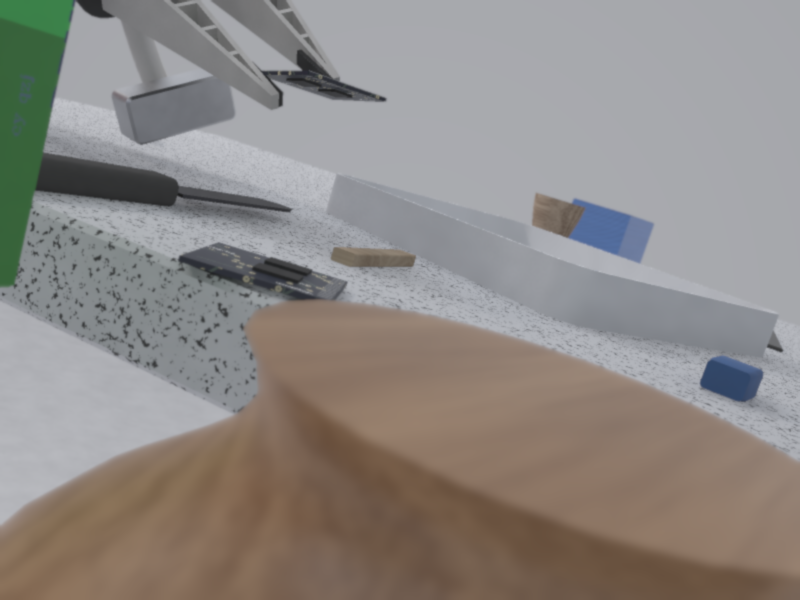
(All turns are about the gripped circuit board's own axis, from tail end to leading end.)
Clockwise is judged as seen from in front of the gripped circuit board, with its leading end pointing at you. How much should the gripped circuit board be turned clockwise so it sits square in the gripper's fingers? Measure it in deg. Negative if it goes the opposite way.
-29
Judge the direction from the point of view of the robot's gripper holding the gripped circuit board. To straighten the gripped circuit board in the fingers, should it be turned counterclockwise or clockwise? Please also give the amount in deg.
29° clockwise
